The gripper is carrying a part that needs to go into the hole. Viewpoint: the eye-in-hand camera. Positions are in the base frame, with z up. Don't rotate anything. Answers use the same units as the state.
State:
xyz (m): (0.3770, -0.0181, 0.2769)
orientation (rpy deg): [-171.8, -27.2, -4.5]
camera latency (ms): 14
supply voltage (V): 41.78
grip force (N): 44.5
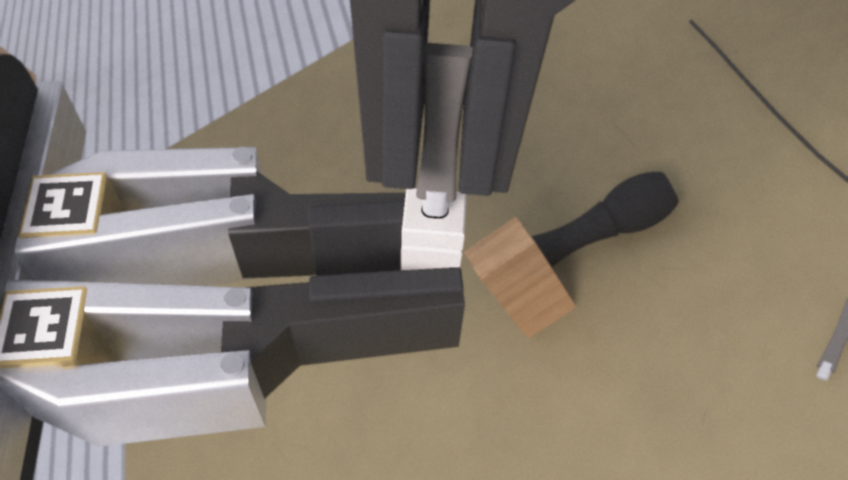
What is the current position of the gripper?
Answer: (0.3770, -0.0181, 0.2769)
